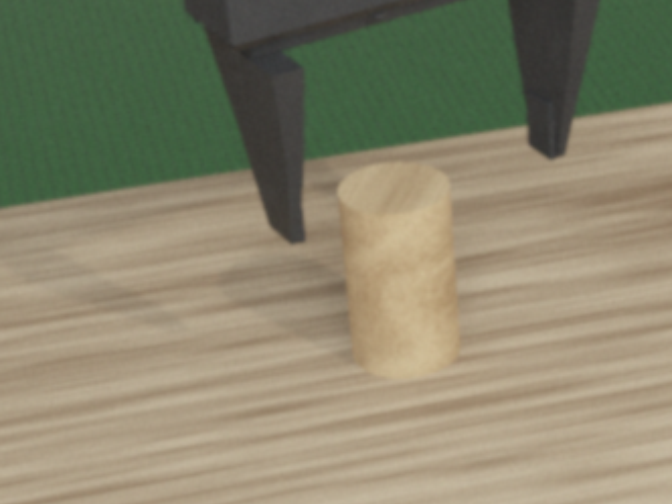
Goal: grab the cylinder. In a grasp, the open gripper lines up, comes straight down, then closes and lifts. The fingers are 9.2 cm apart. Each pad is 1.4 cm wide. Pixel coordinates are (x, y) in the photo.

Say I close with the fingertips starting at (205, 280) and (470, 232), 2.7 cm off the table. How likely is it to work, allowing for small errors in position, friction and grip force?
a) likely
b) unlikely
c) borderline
c
